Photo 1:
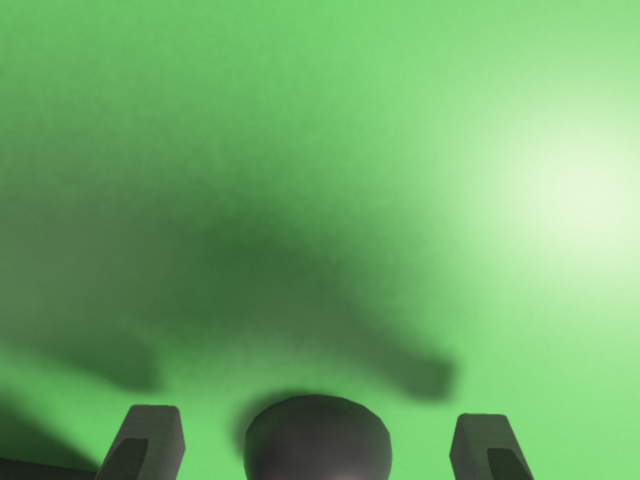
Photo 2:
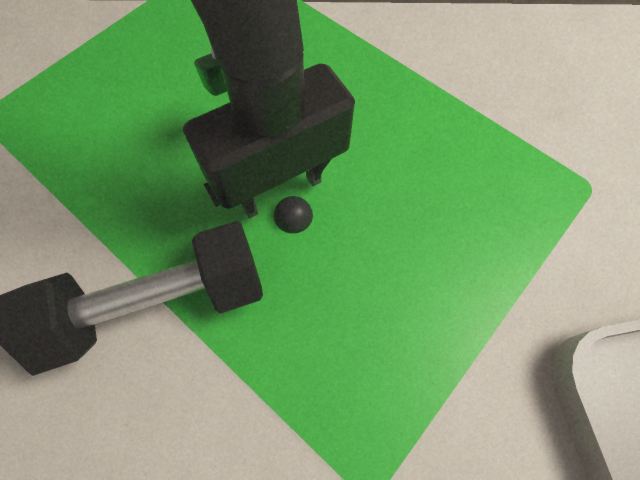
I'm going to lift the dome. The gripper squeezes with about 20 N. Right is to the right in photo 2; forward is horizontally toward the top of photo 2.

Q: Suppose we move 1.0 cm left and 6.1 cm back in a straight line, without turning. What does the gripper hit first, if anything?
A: The dumbbell
